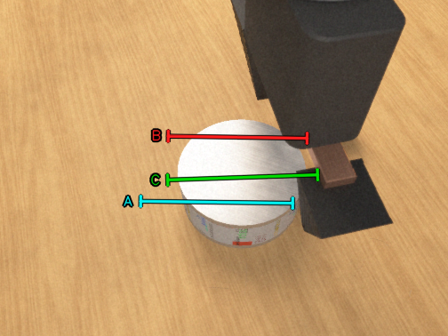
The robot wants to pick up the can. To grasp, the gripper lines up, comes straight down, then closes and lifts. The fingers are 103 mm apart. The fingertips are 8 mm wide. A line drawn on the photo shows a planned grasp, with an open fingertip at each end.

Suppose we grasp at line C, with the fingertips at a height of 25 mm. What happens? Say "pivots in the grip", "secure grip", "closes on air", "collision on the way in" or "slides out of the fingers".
secure grip
